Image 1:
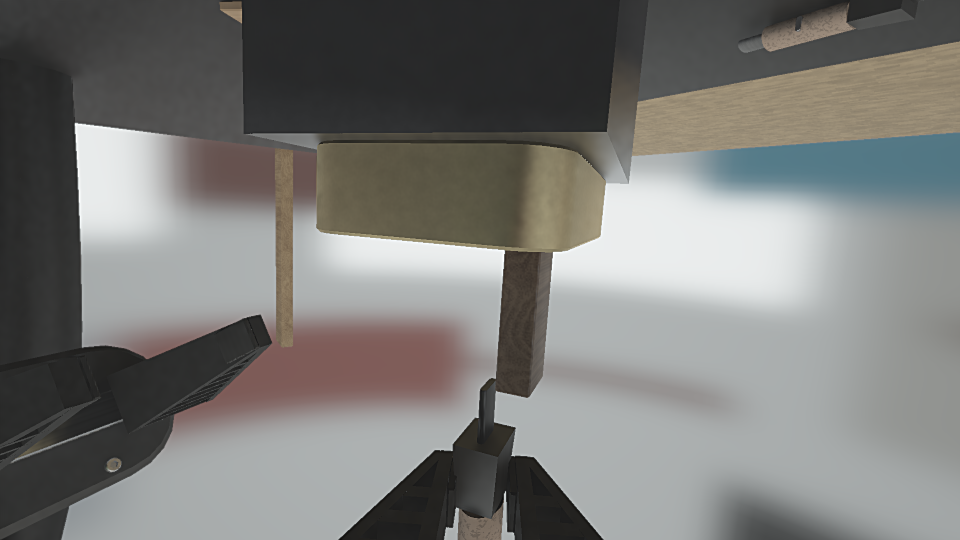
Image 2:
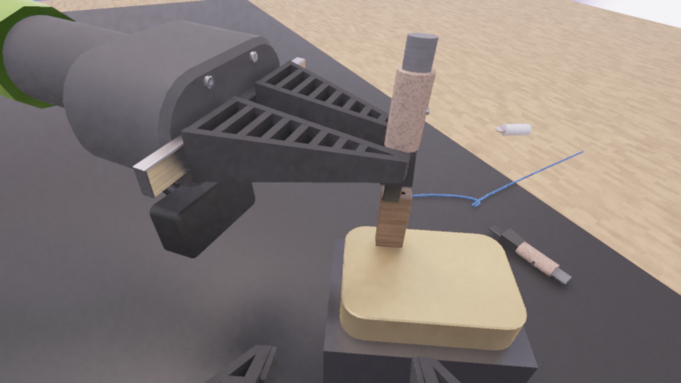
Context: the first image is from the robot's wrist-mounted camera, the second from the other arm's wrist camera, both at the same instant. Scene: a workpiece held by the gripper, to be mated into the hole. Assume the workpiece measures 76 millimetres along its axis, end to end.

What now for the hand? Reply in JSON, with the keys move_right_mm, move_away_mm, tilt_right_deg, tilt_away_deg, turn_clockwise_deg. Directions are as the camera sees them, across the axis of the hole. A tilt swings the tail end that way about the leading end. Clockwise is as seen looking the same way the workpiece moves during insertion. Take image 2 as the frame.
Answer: {"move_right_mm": 2.2, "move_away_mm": 7.4, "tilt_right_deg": -2, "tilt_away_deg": 0, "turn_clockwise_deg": 1}
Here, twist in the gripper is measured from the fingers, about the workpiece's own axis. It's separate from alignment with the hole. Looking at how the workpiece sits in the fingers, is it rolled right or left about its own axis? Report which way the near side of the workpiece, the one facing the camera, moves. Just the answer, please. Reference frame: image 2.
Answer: right
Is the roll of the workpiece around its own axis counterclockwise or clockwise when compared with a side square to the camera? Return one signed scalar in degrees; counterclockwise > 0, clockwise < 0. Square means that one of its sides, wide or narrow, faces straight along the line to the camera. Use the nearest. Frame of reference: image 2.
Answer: 10
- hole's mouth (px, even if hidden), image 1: [519, 384]
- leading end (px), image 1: [488, 384]
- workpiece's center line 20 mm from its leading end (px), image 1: [484, 459]
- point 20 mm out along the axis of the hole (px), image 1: [514, 459]
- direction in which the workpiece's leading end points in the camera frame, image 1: [0.05, -0.99, -0.16]
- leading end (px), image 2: [390, 201]
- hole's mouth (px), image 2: [396, 192]
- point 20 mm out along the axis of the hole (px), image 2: [402, 158]
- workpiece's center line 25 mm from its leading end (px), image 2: [399, 157]
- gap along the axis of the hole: 0.3 mm
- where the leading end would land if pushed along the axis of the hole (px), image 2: [390, 201]
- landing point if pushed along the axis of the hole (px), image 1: [488, 383]
